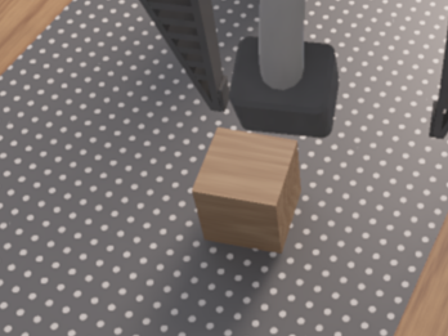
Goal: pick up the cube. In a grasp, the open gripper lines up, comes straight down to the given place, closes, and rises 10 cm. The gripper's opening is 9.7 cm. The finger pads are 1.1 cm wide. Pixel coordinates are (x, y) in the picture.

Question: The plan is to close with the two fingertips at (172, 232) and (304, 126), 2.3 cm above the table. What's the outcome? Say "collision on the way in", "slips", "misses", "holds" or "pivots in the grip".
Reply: holds
